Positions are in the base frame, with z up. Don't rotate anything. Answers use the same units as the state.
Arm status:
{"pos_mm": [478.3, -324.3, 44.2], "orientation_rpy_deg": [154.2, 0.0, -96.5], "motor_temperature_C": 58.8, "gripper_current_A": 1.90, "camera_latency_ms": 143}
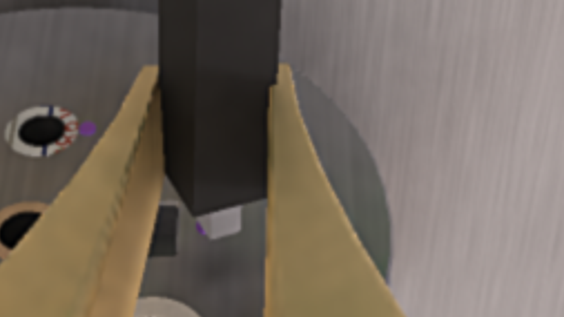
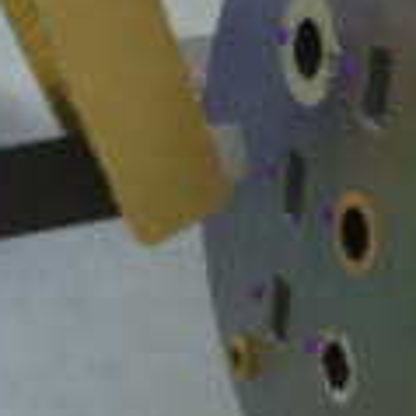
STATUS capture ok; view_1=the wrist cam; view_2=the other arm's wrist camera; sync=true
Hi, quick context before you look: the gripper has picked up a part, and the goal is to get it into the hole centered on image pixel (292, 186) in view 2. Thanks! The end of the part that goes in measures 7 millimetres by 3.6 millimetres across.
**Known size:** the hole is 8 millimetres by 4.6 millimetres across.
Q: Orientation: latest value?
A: [154.2, 0.0, -96.5]
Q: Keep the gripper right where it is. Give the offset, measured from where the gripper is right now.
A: [0.0, 0.0, 0.0]
